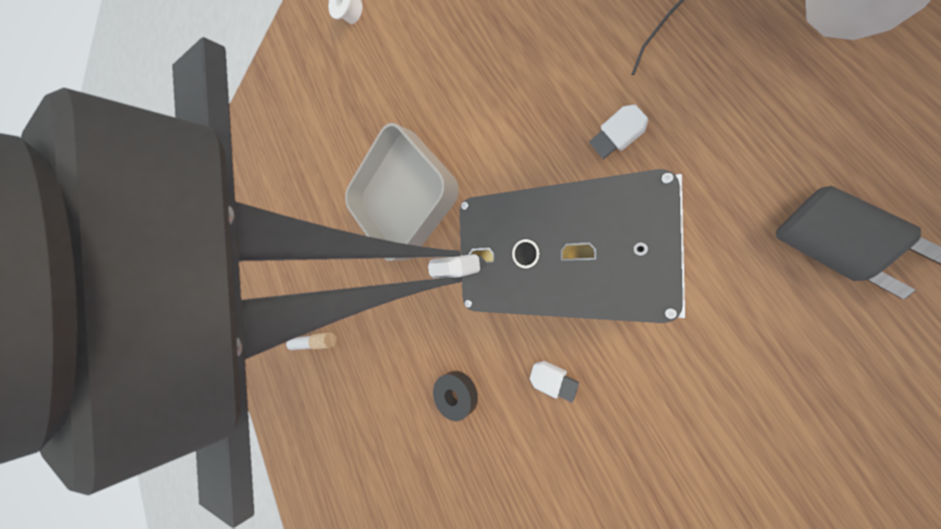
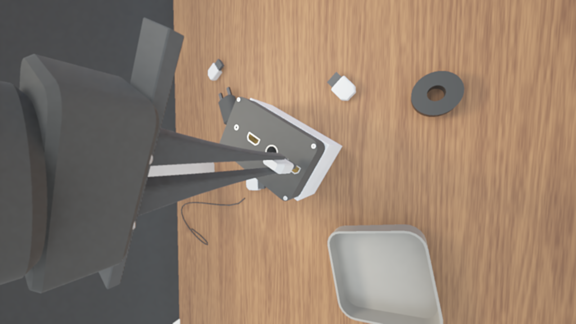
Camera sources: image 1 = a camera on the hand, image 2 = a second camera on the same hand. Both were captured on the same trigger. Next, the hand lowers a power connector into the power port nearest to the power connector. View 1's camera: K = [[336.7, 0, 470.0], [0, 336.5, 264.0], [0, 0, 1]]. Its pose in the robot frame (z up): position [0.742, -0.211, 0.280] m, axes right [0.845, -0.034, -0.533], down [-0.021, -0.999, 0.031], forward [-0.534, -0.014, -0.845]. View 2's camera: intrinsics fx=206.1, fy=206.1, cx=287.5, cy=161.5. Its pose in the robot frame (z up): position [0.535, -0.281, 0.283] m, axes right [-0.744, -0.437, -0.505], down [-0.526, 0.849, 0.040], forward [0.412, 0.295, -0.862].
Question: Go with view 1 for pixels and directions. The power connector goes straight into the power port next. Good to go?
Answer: Not yet. Tilt the power connector's rear end 5 degrees toward the top of the picture, pivoting on its tip. Move the power connector 4 mm toward the top of the picture and 1 mm to the far side. Then slide it straight in.
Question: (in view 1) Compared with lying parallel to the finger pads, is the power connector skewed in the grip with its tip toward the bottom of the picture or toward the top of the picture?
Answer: Up
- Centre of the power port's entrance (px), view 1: (480, 255)
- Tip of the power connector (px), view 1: (474, 262)
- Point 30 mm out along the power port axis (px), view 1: (456, 256)
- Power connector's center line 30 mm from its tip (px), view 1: (447, 267)
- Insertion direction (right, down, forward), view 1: [0.53, -0.03, 0.85]
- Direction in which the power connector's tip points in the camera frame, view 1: [0.54, -0.11, 0.83]
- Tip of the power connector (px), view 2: (289, 164)
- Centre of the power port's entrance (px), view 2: (292, 167)
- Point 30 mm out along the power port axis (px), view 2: (277, 168)
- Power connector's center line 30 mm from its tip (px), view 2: (274, 163)
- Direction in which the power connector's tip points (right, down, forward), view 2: [0.46, 0.02, 0.89]
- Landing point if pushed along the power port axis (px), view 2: (293, 163)
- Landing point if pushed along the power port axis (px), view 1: (481, 262)
